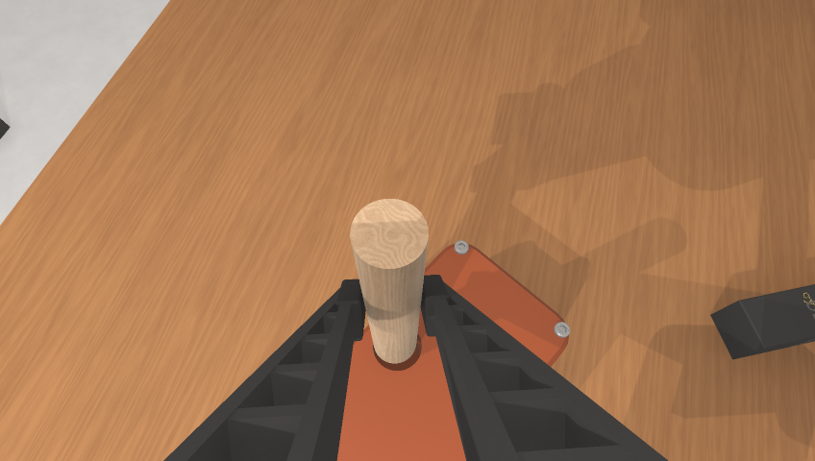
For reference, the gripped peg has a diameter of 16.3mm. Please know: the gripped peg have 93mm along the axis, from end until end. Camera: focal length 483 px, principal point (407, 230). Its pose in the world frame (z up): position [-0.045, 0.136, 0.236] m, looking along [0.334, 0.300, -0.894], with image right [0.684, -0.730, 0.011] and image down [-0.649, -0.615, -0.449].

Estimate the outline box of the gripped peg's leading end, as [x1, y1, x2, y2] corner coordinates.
[373, 320, 416, 363]
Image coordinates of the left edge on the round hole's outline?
(373, 345)
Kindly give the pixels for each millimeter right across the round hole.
2.6
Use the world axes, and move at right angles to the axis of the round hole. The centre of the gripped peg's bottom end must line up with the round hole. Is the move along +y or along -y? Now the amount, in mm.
-y, 1.2 mm
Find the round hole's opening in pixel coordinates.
(397, 345)
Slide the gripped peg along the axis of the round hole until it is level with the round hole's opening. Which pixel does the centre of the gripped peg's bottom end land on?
(395, 343)
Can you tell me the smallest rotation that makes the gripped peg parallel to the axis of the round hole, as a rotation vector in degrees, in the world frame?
[0, 0, 0]
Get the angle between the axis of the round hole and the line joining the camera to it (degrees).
13°
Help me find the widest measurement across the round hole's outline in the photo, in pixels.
49 px
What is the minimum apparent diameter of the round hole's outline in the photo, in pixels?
48 px
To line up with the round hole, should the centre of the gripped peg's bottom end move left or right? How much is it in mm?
Right, 0.9 mm
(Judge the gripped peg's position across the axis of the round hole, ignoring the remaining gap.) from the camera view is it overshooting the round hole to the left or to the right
to the left
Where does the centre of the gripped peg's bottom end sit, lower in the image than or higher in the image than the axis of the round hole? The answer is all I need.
Higher
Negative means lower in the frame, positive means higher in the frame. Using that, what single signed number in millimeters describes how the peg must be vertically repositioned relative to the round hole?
-0.9 mm
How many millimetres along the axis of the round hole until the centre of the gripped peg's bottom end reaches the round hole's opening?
Hard to tell when looking along the axis: probably 0 to 10 mm. A side view would settle it.
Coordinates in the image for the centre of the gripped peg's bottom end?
(394, 341)
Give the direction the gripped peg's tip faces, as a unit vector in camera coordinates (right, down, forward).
[-0.01, 0.45, 0.89]
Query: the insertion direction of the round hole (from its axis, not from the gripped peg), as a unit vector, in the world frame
[0.00, 0.00, -1.00]
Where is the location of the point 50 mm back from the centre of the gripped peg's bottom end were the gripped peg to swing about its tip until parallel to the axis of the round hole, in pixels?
(392, 299)
